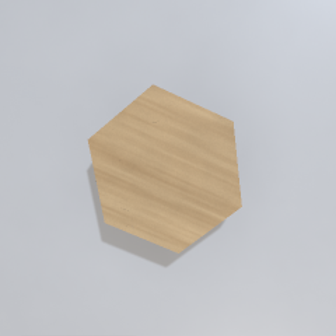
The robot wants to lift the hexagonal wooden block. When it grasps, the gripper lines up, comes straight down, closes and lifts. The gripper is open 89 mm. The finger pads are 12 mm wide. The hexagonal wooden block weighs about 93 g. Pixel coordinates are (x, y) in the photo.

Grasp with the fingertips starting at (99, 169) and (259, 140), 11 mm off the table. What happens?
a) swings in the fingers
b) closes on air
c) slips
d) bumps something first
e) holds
e
